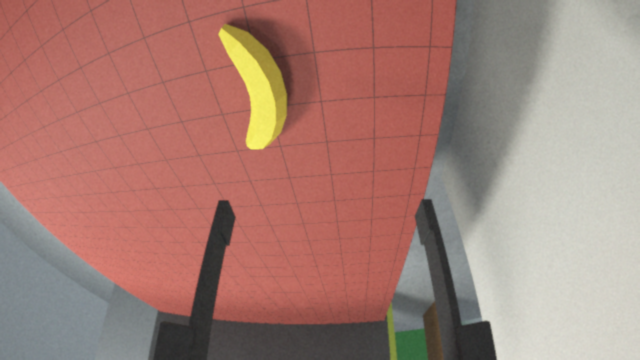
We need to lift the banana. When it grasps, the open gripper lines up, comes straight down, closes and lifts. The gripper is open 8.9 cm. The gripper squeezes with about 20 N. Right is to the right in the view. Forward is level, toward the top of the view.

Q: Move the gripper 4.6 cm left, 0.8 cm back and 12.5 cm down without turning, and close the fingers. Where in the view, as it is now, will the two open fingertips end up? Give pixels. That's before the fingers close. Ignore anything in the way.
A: [218, 94] and [322, 89]

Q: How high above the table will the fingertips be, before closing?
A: 0.6 cm

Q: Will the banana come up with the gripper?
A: Yes.
